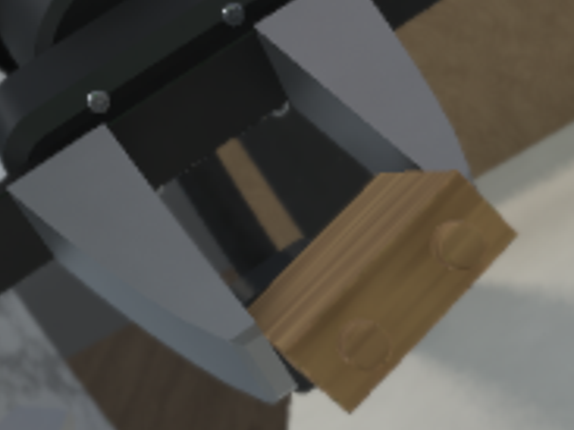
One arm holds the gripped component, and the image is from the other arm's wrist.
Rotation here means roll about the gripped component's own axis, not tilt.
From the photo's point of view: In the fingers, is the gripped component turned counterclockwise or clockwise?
counterclockwise

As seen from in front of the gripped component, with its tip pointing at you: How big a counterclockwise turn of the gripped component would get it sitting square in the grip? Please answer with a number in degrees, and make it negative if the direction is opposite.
-11

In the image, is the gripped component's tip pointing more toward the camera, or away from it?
toward
